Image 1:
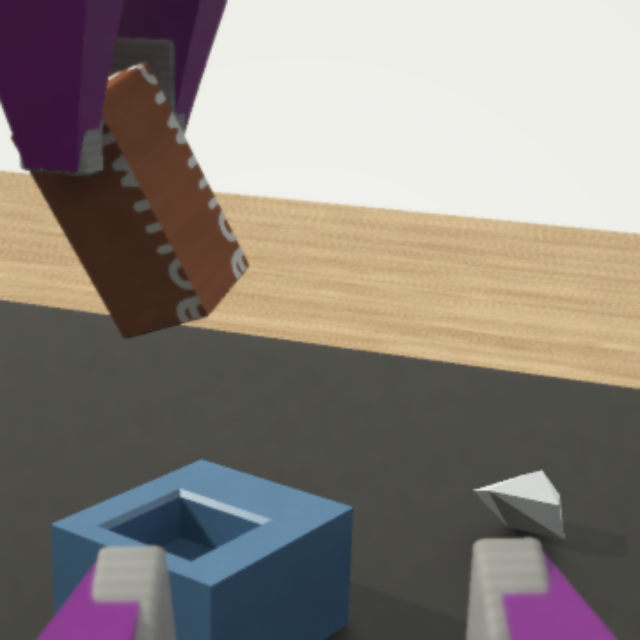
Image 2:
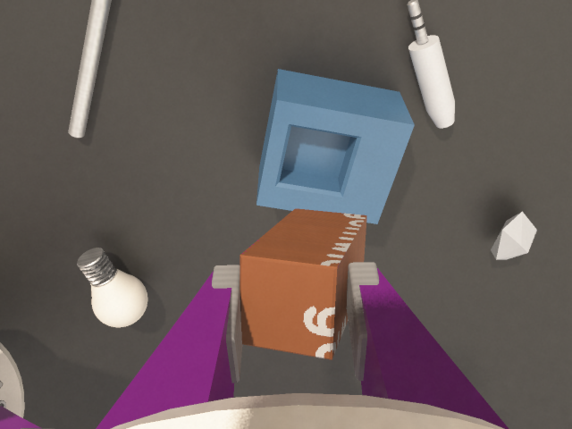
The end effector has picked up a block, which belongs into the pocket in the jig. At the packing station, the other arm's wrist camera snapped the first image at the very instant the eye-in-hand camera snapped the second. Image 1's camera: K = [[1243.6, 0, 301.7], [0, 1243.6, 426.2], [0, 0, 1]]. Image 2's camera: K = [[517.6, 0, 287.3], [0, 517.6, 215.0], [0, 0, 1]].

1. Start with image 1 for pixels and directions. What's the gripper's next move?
Swing the block's tail end 27° right and 4° away from the camera, pivoting on its tip. Roll it 13° clockwise, as seen from its tail end. Then guide it straight in.

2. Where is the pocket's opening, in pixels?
(185, 522)

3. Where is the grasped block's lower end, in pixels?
(188, 303)

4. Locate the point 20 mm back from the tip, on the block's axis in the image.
(135, 205)

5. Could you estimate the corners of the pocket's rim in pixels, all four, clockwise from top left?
(105, 525), (180, 491), (263, 519), (190, 557)

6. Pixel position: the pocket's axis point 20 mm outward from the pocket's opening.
(184, 424)

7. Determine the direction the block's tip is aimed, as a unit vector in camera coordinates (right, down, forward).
[0.42, 0.81, 0.41]

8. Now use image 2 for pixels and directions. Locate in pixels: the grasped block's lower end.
(329, 246)

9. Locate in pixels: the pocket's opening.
(317, 162)

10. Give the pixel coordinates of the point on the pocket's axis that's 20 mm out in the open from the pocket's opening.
(320, 196)

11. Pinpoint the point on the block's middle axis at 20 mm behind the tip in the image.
(310, 272)

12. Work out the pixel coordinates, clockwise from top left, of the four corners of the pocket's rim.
(291, 127), (357, 139), (340, 194), (279, 184)

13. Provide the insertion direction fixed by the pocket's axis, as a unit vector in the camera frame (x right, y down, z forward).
[0.00, -0.59, 0.81]

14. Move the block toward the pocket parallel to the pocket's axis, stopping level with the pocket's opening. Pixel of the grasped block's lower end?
(320, 162)

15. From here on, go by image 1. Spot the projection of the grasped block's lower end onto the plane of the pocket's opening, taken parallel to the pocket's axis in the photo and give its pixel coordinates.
(188, 520)
